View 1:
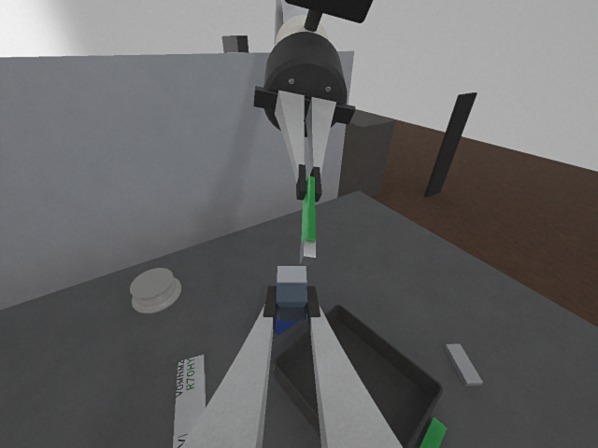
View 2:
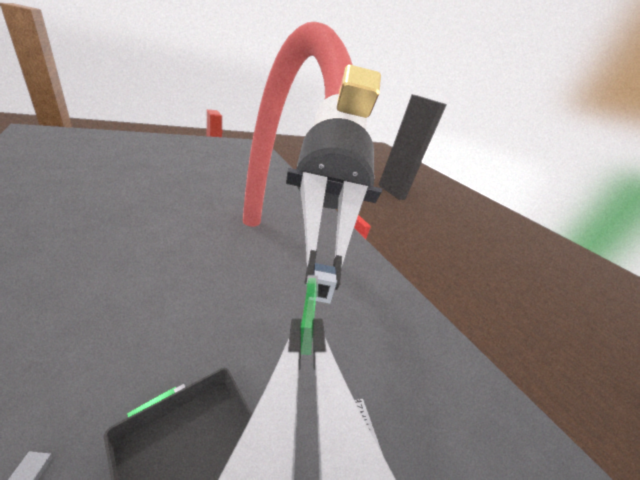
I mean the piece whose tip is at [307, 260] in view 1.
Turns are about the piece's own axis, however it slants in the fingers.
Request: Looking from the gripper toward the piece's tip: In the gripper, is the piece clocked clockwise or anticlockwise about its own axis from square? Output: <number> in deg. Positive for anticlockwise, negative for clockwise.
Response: -0.2
